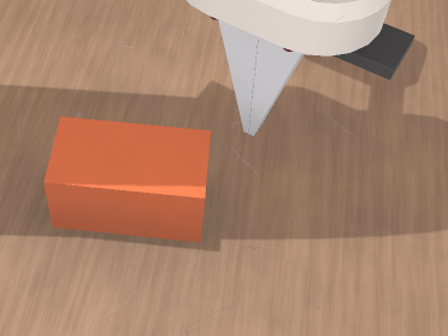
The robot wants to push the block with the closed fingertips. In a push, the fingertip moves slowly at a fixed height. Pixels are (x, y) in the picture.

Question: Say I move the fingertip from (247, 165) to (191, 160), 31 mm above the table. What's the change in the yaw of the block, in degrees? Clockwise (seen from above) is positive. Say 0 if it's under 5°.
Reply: 0
